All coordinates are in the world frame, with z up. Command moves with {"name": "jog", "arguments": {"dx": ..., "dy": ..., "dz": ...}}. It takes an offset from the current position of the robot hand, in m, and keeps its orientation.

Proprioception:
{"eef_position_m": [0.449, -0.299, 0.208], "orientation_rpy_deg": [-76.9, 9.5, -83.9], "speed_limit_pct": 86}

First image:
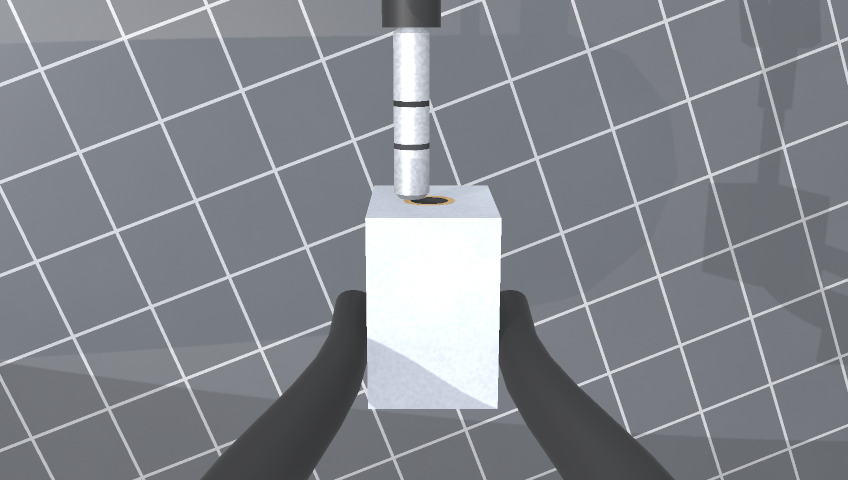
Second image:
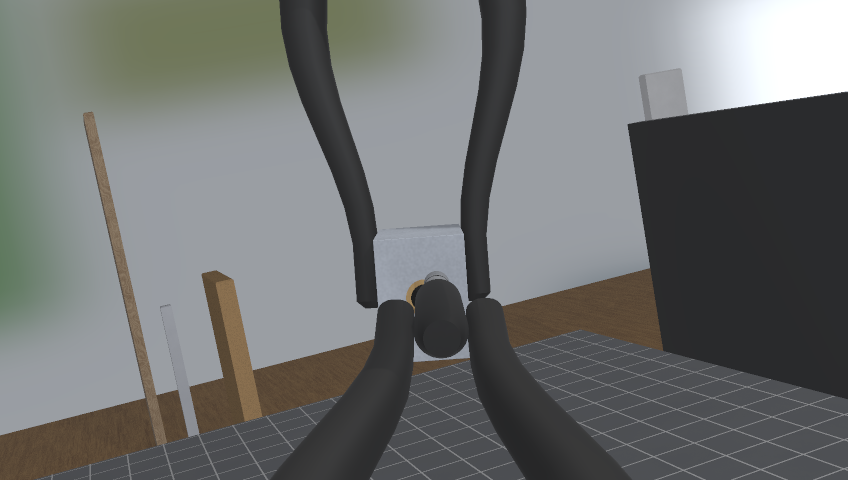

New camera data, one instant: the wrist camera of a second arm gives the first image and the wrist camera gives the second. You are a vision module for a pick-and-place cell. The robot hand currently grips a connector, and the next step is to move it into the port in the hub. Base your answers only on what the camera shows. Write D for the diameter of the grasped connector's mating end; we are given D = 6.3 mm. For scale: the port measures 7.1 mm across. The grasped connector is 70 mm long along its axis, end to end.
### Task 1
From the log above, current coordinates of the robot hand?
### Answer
[0.449, -0.299, 0.208]
